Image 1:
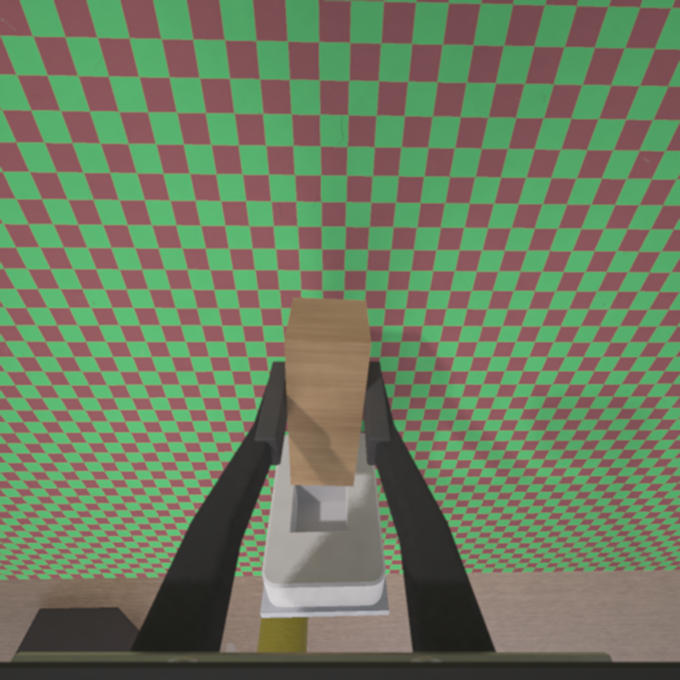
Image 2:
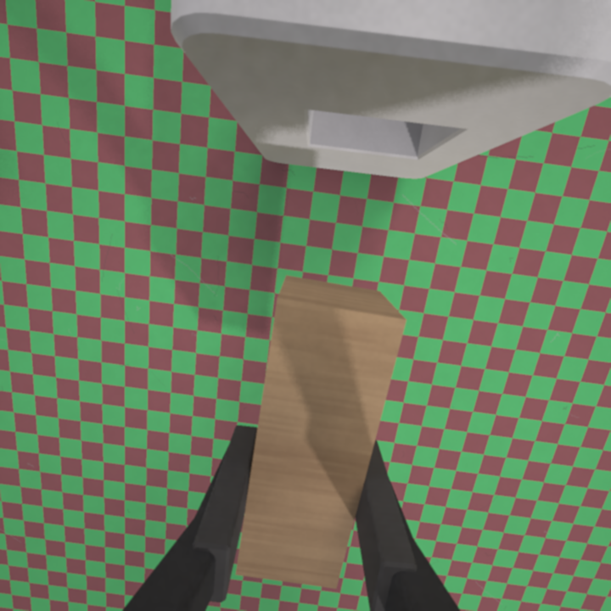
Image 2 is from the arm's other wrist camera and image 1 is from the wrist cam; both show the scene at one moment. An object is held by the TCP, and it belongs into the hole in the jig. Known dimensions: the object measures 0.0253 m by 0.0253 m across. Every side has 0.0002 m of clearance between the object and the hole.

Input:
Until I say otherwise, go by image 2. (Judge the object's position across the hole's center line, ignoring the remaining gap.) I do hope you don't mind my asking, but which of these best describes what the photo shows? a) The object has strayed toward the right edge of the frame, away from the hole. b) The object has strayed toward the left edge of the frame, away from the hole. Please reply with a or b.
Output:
b
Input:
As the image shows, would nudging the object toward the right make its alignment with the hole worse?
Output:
No
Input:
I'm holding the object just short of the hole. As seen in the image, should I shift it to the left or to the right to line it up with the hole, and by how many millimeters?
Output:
To the right, 3 mm
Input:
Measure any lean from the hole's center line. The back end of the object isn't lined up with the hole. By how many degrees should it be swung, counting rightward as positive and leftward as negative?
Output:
+3°
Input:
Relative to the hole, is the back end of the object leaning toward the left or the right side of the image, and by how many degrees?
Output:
Toward the left side, 3 degrees
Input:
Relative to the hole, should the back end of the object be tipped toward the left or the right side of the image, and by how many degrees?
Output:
Toward the right side, 3 degrees
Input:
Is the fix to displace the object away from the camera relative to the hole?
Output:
No
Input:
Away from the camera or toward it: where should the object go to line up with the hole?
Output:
Toward it
